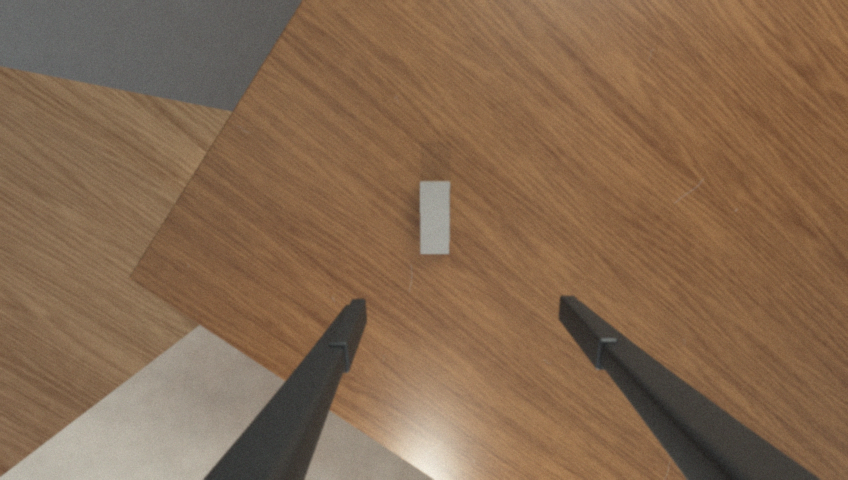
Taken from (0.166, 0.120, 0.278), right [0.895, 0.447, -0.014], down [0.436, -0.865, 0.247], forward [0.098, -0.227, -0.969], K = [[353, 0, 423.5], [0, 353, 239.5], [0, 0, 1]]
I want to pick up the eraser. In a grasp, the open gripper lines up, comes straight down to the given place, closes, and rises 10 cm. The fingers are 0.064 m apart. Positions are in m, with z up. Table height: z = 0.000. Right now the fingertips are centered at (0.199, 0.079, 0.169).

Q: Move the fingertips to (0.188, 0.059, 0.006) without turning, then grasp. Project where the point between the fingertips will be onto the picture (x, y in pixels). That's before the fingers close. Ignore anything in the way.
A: (419, 234)

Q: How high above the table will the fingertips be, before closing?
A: 0.006 m

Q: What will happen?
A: It's held firmly, and lifts cleanly.

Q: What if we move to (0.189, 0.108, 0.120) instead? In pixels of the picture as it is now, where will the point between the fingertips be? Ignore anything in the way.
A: (462, 199)

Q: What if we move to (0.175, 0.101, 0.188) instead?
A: (426, 233)

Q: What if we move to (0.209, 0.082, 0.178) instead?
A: (496, 326)

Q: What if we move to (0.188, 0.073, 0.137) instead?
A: (426, 277)
